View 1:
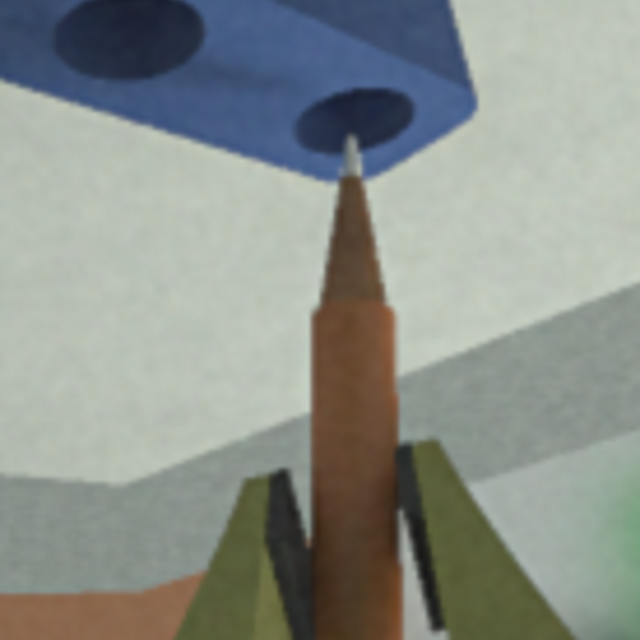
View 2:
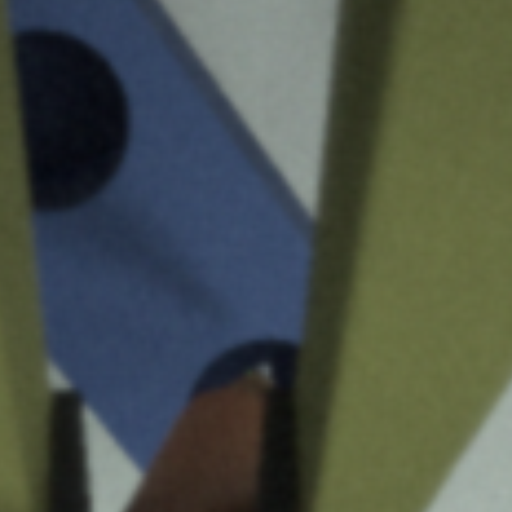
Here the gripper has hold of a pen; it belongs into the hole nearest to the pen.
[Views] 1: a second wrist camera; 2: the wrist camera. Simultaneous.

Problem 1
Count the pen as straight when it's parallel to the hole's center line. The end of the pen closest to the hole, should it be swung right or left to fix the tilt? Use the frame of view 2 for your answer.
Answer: It should be swung left.
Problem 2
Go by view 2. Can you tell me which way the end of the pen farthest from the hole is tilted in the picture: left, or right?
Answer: Left
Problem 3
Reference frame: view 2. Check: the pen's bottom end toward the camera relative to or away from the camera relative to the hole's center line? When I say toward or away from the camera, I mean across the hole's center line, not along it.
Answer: Toward
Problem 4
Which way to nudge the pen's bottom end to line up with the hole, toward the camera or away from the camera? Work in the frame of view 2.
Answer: Away
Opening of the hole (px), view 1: (354, 122)
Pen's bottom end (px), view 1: (351, 137)
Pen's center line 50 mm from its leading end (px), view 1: (356, 538)
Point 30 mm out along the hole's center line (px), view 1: (400, 328)
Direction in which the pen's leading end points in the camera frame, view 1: [-0.01, -0.94, 0.35]
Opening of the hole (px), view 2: (266, 418)
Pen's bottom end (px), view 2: (263, 369)
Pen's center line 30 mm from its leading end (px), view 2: (216, 471)
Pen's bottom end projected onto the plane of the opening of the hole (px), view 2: (260, 353)
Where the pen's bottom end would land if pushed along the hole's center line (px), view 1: (342, 97)
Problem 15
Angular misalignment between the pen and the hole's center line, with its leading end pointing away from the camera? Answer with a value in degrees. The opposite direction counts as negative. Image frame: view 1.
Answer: -1
